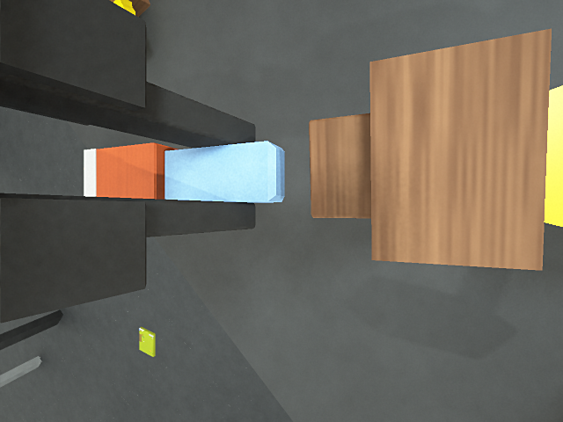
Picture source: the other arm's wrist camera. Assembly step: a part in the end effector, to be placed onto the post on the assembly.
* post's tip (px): (280, 172)
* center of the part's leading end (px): (319, 170)
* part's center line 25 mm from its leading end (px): (407, 166)
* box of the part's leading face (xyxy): [308, 119, 327, 218]
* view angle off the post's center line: 67°
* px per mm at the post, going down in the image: 3.0
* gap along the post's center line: 14 mm
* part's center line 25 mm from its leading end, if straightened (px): (407, 166)
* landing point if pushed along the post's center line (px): (278, 172)
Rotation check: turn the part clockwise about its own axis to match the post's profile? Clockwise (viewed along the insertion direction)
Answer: yes
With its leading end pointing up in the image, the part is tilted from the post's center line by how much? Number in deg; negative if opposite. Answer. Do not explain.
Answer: 0
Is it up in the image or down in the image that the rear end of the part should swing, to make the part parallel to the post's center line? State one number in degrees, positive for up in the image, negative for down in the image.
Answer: 0
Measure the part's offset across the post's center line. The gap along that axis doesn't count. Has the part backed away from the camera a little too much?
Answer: No
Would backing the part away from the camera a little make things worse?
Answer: No
